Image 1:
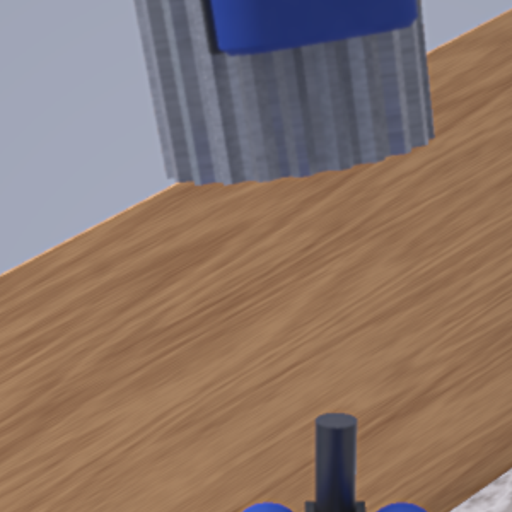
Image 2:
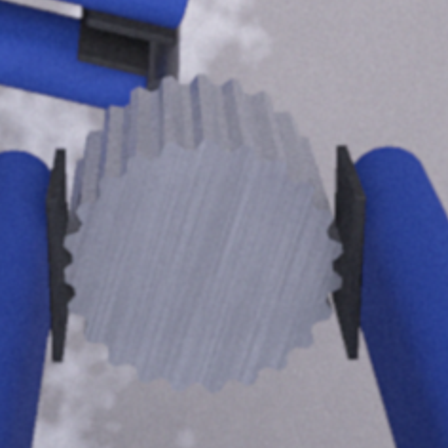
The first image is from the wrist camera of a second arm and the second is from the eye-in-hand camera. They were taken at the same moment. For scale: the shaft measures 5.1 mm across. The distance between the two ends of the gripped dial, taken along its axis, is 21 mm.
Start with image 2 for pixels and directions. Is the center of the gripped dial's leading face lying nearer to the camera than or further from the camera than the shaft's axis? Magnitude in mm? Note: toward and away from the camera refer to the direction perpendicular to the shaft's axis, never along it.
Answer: 3.3 mm nearer

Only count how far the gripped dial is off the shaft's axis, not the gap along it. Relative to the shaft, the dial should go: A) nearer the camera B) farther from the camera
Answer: B

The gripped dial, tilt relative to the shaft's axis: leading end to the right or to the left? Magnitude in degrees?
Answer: 2° left

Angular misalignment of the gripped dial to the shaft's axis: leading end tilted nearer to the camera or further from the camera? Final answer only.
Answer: further
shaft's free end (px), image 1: (336,420)
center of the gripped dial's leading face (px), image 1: (299,153)
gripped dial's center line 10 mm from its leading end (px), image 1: (286,62)
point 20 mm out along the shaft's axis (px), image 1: (338,256)
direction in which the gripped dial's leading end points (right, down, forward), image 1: [0.14, 0.92, 0.37]
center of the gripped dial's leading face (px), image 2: (196,190)
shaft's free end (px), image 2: (161,94)
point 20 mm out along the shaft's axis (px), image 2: (157,165)
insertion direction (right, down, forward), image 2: [0.02, -0.45, 0.89]
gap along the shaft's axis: 31.0 mm
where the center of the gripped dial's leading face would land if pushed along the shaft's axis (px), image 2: (197,75)
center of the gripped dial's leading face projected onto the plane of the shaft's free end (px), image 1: (299,408)

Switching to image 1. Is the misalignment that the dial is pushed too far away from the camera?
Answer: Yes

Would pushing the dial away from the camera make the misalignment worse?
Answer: Yes
